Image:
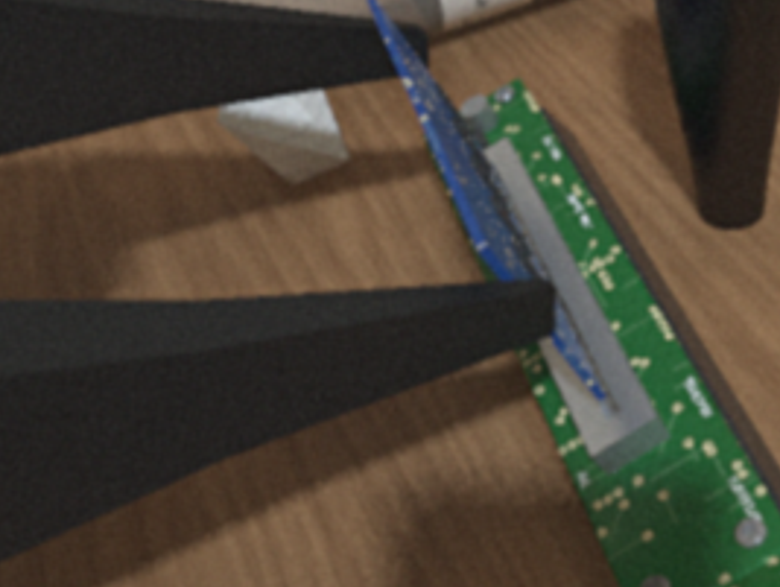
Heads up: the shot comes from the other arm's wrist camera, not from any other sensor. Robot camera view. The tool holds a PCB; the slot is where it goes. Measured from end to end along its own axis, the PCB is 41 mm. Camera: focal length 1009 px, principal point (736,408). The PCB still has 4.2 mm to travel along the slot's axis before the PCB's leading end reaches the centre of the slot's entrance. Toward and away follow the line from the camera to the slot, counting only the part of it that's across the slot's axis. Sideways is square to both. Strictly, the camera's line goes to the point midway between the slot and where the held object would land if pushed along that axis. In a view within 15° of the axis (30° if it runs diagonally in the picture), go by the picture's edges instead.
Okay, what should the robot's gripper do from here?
It's lined up and straight, so slide it straight in.
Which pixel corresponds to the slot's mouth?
(542,274)
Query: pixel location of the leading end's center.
(533,259)
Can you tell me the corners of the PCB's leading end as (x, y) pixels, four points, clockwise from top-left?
(479,157), (485,153), (603,390), (595,394)
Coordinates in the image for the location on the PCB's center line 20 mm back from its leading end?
(481,189)
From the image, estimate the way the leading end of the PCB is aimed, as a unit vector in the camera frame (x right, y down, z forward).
[0.32, 0.52, 0.79]
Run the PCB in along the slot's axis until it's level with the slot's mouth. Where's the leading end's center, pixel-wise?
(543,273)
